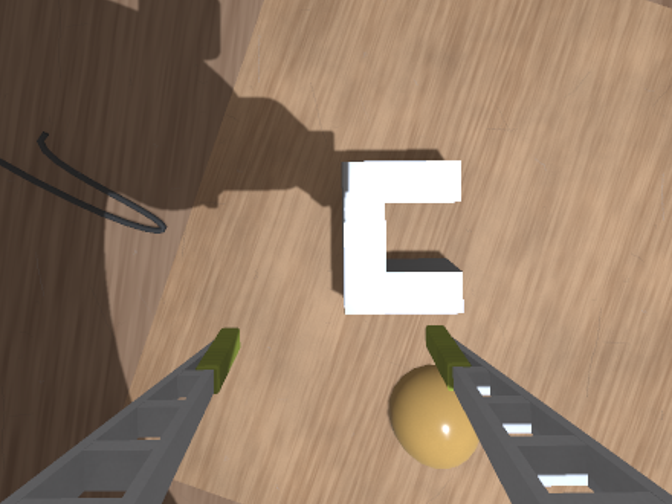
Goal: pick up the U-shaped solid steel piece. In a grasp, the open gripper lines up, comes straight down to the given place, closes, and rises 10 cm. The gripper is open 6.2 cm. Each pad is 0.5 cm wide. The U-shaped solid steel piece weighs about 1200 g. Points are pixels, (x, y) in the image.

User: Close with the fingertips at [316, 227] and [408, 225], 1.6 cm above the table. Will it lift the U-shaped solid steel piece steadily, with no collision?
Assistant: Yes.
